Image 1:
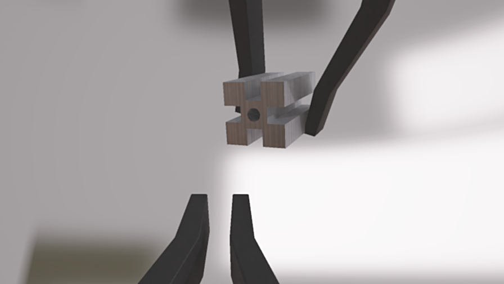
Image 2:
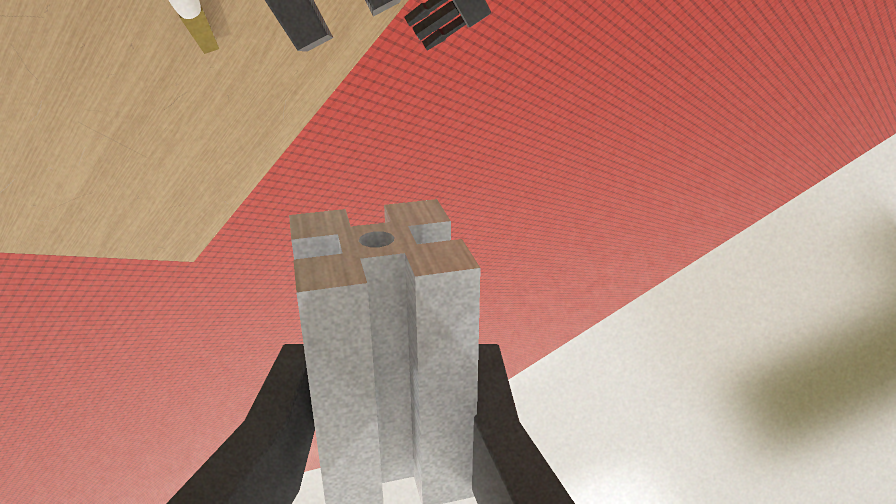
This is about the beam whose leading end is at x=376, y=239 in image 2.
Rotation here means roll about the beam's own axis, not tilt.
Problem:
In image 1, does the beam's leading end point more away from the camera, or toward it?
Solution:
Toward

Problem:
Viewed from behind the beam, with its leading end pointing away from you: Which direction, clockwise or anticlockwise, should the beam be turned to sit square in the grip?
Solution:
Anticlockwise

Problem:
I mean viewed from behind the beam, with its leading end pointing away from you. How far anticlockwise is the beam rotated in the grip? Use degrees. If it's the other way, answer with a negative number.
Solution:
-14

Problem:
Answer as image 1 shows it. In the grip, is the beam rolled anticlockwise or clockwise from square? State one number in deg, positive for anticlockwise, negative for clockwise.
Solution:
+14
